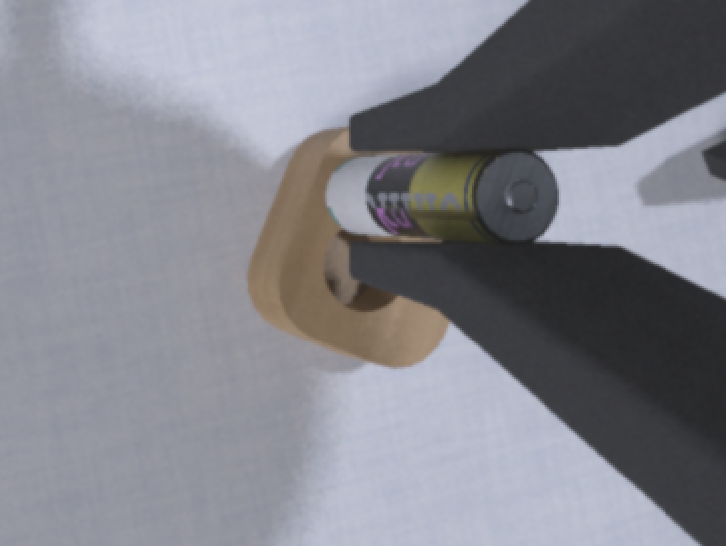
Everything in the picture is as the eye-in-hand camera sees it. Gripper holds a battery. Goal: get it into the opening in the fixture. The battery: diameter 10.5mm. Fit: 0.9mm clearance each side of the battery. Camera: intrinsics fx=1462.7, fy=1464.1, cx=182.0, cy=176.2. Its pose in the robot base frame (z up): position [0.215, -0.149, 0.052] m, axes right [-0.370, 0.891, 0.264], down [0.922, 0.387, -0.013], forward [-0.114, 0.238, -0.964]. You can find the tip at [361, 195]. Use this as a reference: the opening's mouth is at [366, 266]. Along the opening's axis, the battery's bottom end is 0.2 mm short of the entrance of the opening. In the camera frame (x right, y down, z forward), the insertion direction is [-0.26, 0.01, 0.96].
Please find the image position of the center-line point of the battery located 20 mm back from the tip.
[423, 196]
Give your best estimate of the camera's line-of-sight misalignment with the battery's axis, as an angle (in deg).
22
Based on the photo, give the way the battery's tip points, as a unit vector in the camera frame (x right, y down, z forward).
[-0.26, 0.01, 0.96]
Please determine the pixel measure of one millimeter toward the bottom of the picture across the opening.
7.3
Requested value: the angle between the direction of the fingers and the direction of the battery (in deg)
0
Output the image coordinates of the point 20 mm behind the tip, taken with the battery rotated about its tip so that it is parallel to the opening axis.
[423, 195]
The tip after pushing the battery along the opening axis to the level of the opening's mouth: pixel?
[360, 195]
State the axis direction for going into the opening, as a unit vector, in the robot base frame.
[0.00, 0.00, -1.00]
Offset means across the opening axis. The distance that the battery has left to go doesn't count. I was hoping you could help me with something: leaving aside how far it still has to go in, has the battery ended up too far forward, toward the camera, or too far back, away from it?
forward
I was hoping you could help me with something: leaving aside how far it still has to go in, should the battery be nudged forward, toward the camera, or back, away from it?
back
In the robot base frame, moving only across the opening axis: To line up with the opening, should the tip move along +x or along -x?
+x
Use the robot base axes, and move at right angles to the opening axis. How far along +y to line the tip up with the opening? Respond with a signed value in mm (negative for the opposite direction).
4.4
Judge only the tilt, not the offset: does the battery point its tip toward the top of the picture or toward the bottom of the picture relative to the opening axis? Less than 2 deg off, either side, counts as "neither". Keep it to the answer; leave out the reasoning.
neither
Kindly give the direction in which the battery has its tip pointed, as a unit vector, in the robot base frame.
[0.00, 0.00, -1.00]
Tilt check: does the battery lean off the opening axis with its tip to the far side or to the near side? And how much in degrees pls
0 deg
